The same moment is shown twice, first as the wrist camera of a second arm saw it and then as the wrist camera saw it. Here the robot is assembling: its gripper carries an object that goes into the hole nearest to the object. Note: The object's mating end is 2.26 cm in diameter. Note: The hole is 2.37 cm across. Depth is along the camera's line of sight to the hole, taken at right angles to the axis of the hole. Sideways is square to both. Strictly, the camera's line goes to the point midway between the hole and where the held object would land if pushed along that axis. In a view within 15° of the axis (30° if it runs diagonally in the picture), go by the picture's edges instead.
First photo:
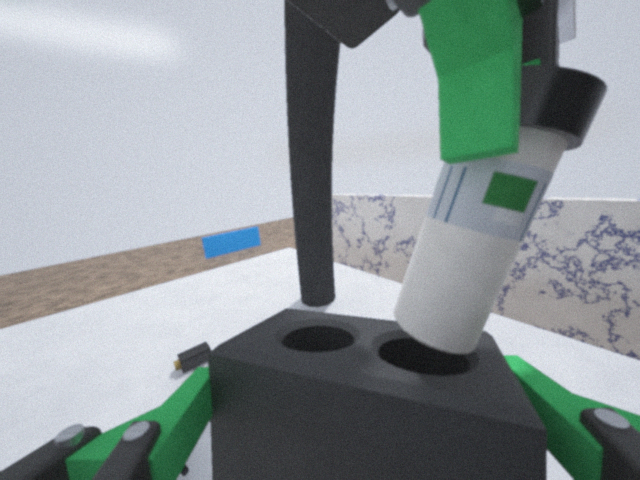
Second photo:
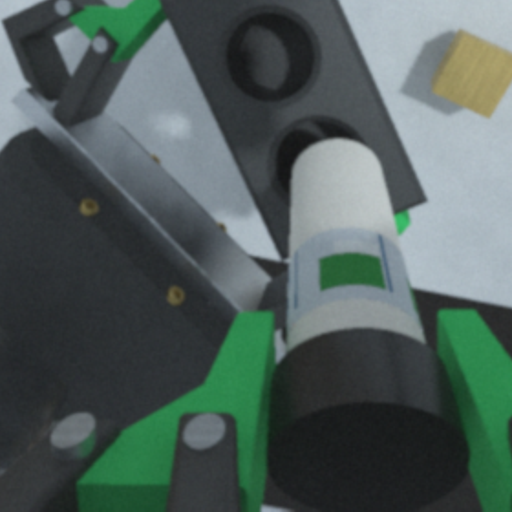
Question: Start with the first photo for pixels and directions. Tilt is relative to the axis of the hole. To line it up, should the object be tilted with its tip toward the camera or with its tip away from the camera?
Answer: Tilt it 7° with its tip toward the camera.
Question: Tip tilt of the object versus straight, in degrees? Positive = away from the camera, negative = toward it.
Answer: +7°
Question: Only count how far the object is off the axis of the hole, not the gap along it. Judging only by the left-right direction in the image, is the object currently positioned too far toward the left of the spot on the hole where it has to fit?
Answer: No
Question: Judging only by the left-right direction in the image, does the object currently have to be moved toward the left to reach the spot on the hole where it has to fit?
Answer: Yes
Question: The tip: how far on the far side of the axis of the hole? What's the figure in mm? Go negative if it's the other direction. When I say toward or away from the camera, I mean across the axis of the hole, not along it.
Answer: 3.8
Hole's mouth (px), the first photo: [421, 348]
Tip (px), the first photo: [430, 328]
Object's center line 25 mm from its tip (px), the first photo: [462, 248]
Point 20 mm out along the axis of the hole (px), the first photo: [420, 277]
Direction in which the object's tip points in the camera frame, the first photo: [-0.23, 0.94, 0.25]
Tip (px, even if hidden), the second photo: [336, 174]
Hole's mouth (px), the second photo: [318, 166]
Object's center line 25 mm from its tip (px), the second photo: [344, 249]
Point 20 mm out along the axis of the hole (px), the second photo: [318, 192]
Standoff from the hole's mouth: 4.5 mm
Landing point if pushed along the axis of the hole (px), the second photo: [335, 169]
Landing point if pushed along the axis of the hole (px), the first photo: [431, 344]
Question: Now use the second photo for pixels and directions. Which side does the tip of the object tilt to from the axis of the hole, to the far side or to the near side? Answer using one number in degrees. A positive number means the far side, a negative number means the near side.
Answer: -19
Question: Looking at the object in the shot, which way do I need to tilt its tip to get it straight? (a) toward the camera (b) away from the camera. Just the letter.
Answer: b
